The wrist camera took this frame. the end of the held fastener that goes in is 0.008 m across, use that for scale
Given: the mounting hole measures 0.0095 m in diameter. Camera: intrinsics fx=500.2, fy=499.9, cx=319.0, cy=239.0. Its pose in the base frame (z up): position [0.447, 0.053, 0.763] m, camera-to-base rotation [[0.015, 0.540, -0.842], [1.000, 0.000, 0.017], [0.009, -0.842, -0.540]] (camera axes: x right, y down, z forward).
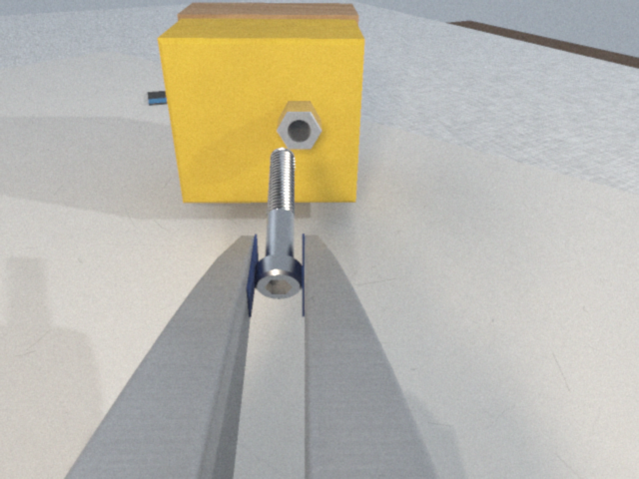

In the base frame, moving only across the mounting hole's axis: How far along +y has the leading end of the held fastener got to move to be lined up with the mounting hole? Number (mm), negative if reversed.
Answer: +5
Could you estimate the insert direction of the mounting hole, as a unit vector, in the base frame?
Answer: [-1.00, -0.01, 0.00]
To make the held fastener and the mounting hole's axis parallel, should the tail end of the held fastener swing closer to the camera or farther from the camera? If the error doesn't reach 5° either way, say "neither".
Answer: Closer
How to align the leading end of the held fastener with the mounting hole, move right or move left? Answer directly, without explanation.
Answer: Right
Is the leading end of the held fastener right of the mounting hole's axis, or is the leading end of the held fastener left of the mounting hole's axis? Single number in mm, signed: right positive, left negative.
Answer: -5
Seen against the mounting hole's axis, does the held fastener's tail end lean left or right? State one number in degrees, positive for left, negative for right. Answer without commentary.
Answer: -2
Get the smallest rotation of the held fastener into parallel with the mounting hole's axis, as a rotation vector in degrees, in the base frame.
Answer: [0, -17, 0]
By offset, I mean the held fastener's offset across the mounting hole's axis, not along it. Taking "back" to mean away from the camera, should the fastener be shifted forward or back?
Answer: back
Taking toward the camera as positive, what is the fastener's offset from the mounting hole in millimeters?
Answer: 7 mm
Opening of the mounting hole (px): (299, 131)
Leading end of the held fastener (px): (282, 156)
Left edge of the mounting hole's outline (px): (287, 130)
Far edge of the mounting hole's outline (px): (298, 142)
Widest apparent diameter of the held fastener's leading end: 24 px
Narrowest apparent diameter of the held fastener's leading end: 19 px
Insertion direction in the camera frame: [-0.03, -0.54, 0.84]
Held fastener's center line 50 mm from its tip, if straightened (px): (274, 242)
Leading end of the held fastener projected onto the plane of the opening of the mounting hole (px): (286, 112)
